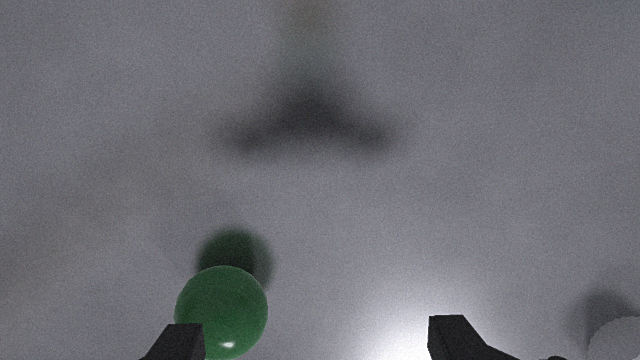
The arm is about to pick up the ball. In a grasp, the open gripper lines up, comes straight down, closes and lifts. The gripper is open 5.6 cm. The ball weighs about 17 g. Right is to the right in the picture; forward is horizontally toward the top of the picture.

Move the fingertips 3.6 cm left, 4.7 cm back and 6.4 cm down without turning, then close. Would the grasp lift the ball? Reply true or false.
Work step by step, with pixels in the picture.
Open fingertips: (155, 335) and (293, 331)
Their height above the table: 2.2 cm
Way in: clear.
The fingers overlap it by 1.6 cm from their tips.
Width at the pads: 3.5 cm
Once gripped, the pads press on it about 20° from head-on.
Weight: about 17 g
Center of mass: (221, 312), 0.8 cm horizontally from the middle of where it's gripped
The pads can hold that.
Answer: true
